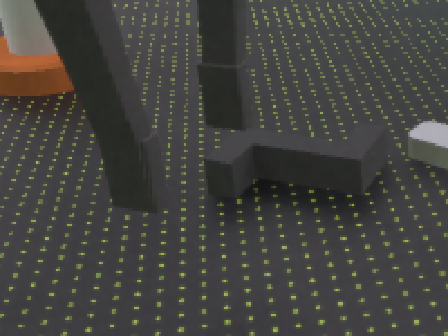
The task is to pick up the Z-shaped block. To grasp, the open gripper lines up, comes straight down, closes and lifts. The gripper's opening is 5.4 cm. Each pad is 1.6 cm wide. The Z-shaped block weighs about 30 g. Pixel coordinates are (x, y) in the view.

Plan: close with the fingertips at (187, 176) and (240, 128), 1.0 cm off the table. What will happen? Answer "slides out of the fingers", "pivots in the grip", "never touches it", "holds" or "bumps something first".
slides out of the fingers
